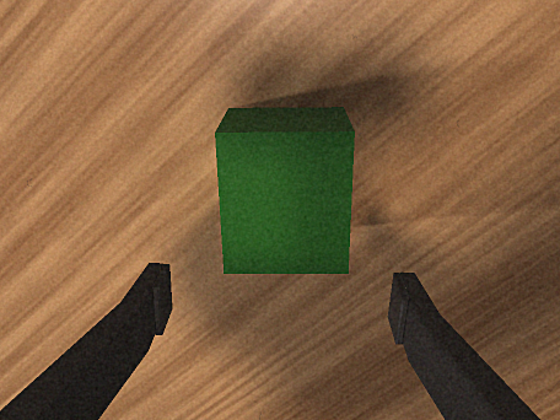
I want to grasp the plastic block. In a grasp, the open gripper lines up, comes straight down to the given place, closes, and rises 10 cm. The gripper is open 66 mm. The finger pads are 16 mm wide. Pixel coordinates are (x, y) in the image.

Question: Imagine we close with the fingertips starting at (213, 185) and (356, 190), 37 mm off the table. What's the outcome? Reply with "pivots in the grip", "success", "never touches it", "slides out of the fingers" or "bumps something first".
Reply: success
